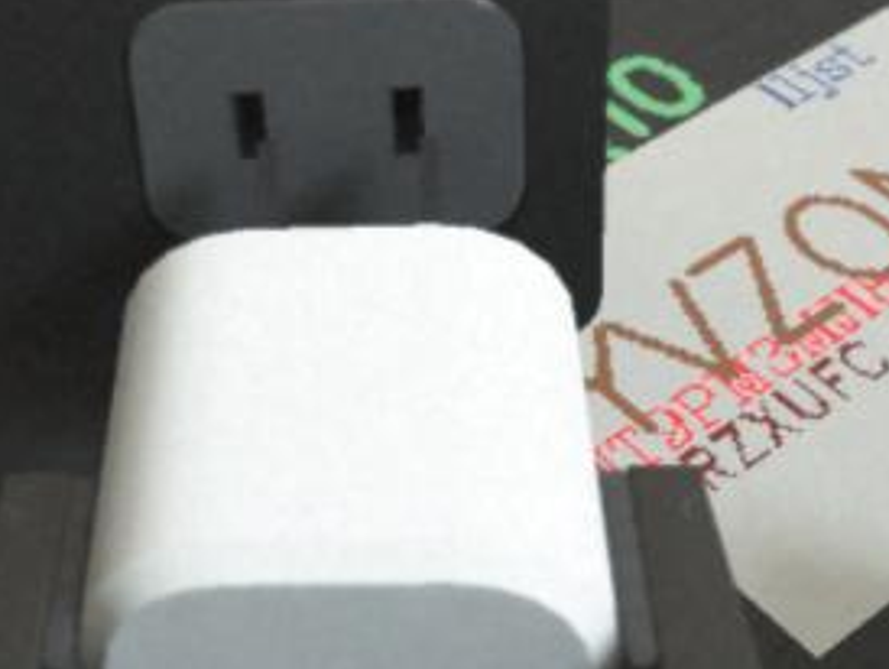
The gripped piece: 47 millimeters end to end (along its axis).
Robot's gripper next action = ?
Move the gripped piece 1.8 mm left and 1.7 mm toward the camera. Then guide it straight in.
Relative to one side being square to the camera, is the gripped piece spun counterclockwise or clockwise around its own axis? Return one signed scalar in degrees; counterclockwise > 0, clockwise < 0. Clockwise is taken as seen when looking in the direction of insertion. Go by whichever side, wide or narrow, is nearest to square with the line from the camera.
3
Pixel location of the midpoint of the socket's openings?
(327, 127)
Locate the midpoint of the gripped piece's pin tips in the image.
(349, 166)
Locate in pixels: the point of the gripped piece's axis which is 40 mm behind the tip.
(348, 591)
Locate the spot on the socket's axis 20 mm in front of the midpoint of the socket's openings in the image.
(324, 305)
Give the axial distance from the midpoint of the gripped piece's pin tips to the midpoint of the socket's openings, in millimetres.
2.7 mm
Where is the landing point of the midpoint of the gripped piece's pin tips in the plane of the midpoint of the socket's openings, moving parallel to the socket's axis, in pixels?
(349, 144)
